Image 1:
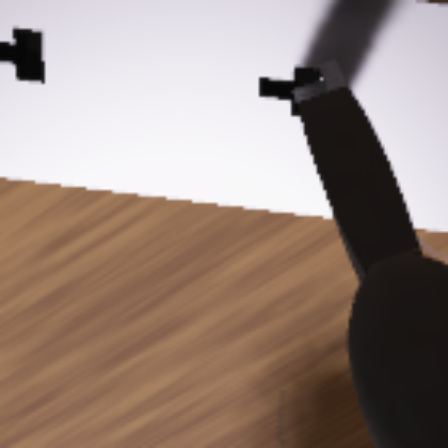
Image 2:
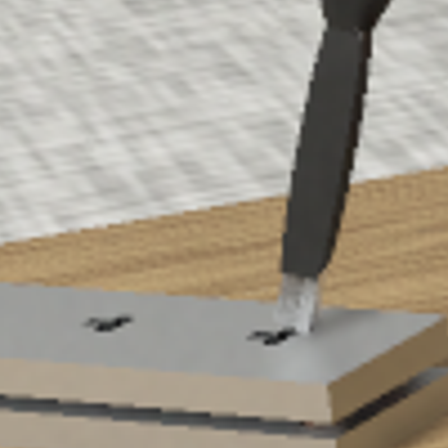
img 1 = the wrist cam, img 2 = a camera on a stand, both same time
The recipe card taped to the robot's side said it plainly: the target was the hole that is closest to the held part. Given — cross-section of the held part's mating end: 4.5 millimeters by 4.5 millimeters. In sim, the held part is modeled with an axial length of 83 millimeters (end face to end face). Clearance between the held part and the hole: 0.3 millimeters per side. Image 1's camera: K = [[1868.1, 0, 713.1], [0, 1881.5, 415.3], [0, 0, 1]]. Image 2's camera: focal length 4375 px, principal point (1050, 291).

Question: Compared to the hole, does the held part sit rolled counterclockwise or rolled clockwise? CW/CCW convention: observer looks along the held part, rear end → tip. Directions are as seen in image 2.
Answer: Counterclockwise
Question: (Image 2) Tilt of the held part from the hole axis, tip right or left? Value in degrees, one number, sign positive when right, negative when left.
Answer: -18
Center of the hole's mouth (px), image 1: (290, 90)
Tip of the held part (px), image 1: (318, 88)
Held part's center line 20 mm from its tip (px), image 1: (361, 190)
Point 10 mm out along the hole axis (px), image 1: (278, 156)
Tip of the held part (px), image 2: (294, 325)
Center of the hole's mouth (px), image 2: (270, 335)
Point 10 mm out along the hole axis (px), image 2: (258, 253)
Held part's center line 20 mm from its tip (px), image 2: (324, 160)
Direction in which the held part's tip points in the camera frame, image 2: [-0.22, 0.95, 0.24]
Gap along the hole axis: 0.0010 m
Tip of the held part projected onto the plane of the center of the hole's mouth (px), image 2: (295, 333)
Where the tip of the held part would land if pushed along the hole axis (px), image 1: (319, 82)
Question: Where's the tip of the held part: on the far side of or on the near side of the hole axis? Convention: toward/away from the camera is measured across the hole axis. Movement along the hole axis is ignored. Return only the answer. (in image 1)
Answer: Near side
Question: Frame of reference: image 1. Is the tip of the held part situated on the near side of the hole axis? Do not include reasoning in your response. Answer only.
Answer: Yes
